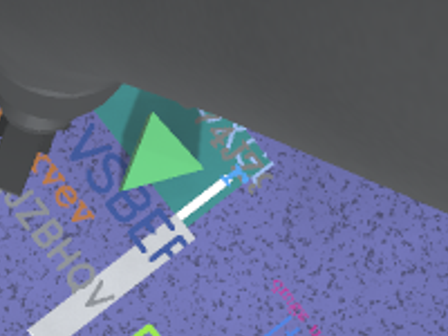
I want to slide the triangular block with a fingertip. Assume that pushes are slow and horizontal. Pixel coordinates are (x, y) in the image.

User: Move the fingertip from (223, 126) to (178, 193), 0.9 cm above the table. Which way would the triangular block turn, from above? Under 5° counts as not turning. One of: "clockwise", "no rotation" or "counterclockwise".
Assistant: clockwise
